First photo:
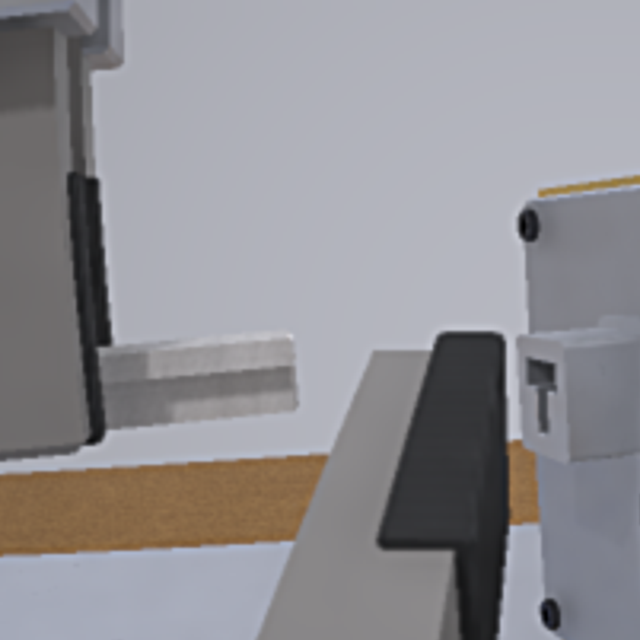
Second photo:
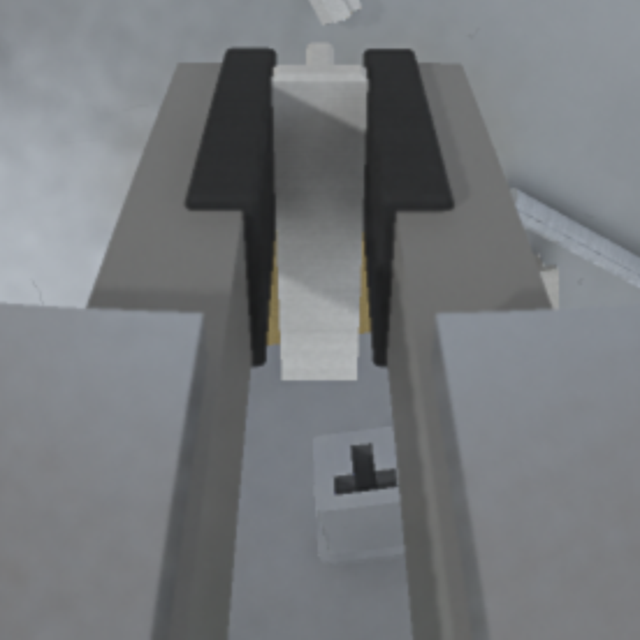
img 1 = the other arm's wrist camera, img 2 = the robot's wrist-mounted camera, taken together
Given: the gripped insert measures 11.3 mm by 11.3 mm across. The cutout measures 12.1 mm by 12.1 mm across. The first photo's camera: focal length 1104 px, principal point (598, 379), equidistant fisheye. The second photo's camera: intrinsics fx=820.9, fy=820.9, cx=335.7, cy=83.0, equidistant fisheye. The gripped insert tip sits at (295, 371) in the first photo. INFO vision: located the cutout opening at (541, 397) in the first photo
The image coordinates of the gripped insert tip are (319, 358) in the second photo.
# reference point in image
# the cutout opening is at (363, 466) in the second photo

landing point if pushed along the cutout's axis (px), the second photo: (349, 503)
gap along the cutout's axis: 40.4 mm
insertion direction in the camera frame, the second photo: [0.13, 0.89, 0.43]
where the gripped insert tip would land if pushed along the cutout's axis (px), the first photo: (547, 346)

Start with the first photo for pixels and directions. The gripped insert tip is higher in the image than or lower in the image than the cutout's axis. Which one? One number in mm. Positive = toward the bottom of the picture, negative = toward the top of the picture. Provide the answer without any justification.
-8.1

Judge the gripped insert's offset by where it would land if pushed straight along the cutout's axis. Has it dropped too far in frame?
No
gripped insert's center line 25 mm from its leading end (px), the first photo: (128, 387)
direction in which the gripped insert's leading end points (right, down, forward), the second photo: [-0.01, 0.91, 0.42]

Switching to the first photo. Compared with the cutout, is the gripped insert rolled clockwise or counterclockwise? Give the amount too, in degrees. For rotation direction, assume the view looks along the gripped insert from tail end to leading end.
clockwise, 2°
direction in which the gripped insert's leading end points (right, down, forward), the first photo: [0.95, -0.10, 0.31]
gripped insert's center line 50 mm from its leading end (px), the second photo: (319, 63)

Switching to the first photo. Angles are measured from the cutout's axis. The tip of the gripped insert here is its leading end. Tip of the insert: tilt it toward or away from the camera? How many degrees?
Away, 8°

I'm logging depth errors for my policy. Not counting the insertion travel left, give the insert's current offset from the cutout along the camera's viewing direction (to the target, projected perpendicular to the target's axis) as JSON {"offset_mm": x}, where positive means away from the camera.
{"offset_mm": -4.5}

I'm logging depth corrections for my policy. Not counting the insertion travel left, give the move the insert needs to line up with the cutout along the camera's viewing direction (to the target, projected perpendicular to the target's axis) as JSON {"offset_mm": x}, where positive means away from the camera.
{"offset_mm": 4.5}
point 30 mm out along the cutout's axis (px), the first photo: (362, 418)
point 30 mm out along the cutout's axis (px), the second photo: (345, 363)
